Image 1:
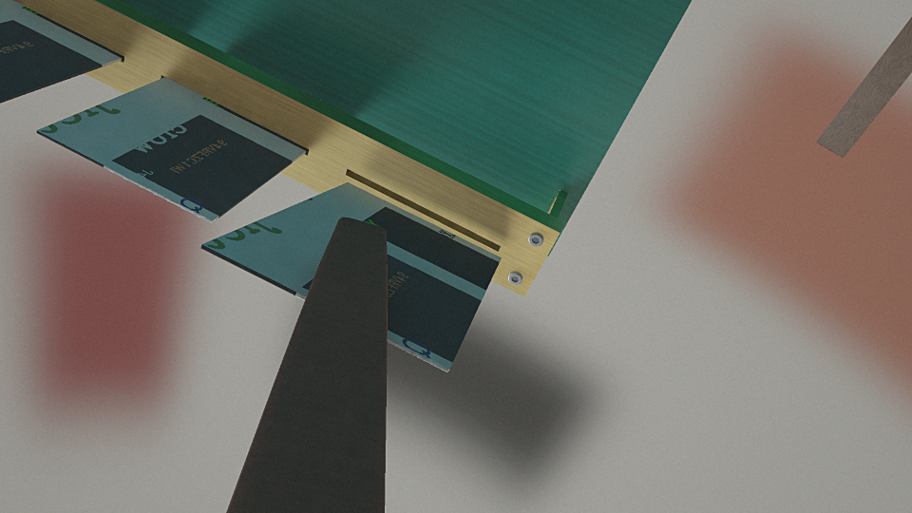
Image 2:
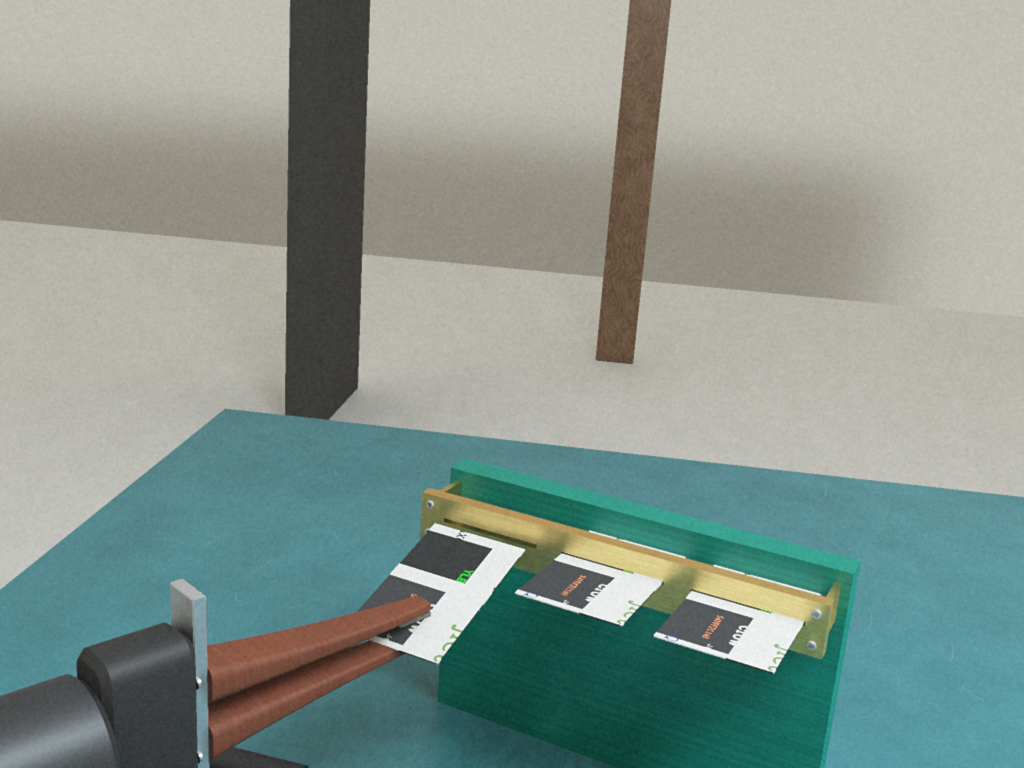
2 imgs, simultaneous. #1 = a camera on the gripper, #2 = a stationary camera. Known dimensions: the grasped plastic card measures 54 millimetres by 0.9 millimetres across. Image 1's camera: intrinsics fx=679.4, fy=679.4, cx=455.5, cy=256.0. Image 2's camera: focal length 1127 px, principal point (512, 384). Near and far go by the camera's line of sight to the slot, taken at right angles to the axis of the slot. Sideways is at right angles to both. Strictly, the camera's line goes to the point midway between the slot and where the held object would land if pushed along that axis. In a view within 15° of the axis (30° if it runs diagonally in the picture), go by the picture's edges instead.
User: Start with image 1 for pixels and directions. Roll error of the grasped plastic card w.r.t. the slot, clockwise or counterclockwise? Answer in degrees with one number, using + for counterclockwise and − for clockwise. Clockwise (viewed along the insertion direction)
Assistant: +0.5
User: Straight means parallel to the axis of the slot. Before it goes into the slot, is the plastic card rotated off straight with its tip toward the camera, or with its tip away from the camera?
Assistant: It's rotated with its tip away from the camera.
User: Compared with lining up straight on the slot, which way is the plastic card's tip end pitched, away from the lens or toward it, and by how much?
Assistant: Away from the lens, 17.0°
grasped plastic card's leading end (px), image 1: (423, 220)
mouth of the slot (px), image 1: (422, 210)
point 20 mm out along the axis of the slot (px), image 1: (399, 239)
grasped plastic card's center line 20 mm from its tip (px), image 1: (407, 234)
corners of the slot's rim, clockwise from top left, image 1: (347, 168), (500, 246), (498, 251), (345, 174)
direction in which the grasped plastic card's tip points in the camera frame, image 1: [0.18, -0.25, 0.95]
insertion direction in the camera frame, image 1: [0.30, -0.49, 0.82]
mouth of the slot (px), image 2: (489, 533)
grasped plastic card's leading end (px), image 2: (479, 536)
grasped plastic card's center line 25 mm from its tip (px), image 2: (454, 566)
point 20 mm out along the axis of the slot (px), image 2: (470, 546)
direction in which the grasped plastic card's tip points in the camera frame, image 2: [0.47, -0.50, 0.73]
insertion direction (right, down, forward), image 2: [0.47, -0.23, 0.86]
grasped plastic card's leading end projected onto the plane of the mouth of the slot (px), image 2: (484, 532)
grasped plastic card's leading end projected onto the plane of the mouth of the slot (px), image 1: (430, 212)
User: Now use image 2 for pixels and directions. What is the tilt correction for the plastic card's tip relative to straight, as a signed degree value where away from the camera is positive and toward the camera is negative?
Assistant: +12.7°
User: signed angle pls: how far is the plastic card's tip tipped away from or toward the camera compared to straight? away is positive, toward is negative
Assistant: -12.7°
